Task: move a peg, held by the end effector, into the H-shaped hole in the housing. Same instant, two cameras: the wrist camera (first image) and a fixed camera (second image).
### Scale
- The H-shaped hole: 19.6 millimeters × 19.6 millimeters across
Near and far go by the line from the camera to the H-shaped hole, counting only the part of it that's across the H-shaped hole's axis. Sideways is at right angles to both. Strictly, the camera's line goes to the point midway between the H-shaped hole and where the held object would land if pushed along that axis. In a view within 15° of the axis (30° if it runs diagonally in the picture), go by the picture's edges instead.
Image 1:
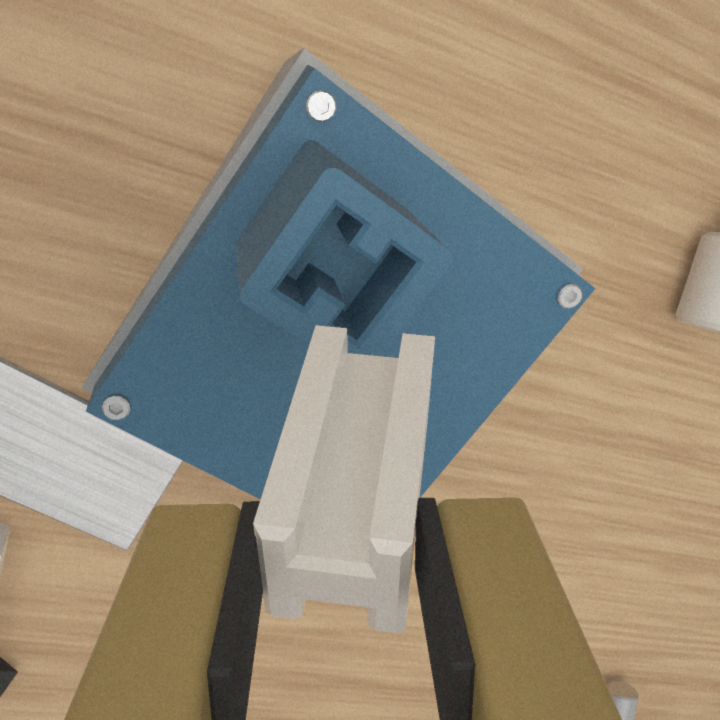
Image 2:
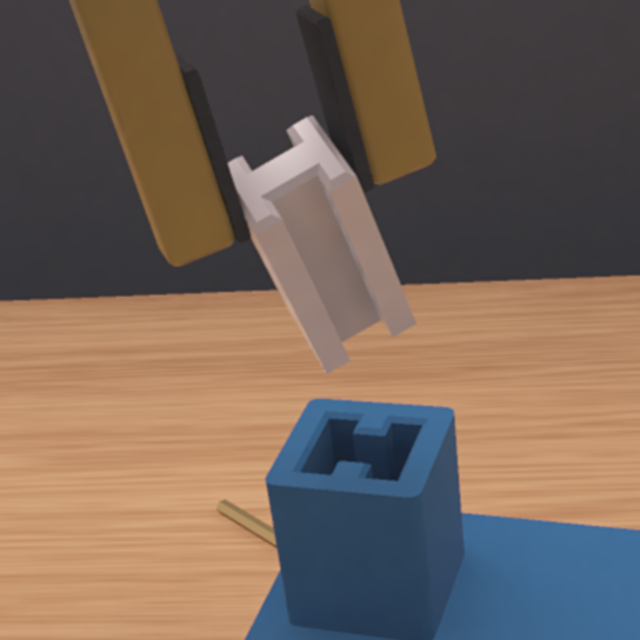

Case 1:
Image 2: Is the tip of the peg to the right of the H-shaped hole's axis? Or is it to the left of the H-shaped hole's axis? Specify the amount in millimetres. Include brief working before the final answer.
Tip at [353, 321], H-shaped hole at [361, 444]
Gap along the axis ≈ 30.8 mm
Pushed straight in, it lands at [369, 460]
Its miss has a component of 6.0 px to the right
Scale that way ≈ 5.16 px/mm
Offset = 6.0 / 5.16 = 1.2 mm
Answer: 1.2 mm right
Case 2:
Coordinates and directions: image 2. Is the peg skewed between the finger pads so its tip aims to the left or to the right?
right
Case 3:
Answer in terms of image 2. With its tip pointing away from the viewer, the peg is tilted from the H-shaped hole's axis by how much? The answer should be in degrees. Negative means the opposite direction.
+20
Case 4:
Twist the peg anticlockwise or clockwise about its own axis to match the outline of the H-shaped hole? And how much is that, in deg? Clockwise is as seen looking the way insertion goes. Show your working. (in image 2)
Across its tip, its midline runs from [315, 342] to [391, 299]
Matched to the H-shaped hole, that would run from [312, 322] to [394, 320]
So it's rolled about 37° anticlockwise
Answer: 37° clockwise
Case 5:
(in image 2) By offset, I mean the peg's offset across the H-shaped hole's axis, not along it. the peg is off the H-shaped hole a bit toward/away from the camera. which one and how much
toward, 5.7 mm
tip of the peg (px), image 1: [374, 371]
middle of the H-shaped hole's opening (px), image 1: [347, 277]
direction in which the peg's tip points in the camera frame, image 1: [0.14, -0.63, 0.76]
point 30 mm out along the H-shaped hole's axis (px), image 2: [345, 310]
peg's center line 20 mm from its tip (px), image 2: [319, 249]
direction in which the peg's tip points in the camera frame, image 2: [0.36, 0.54, 0.76]
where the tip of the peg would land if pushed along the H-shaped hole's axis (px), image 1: [345, 305]
